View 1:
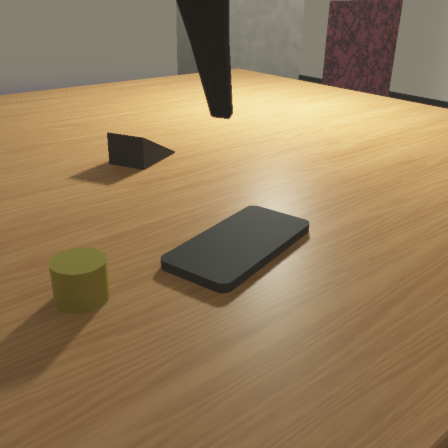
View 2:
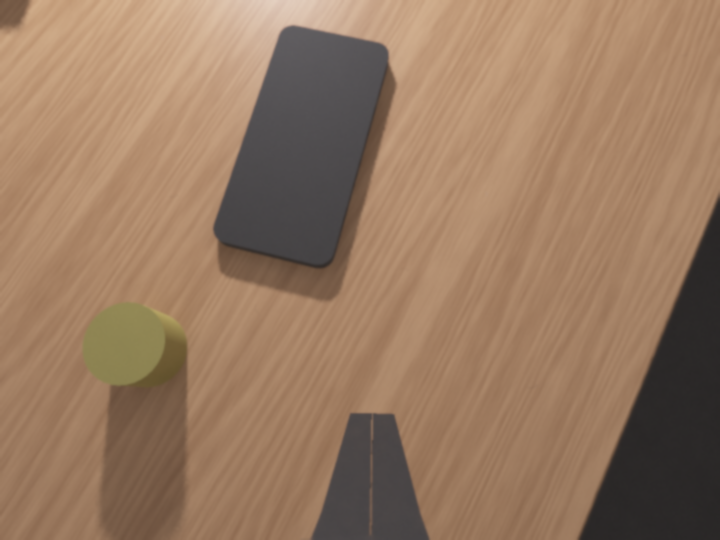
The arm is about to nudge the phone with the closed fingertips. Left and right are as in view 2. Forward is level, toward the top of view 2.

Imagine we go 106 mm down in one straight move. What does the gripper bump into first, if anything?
Nothing
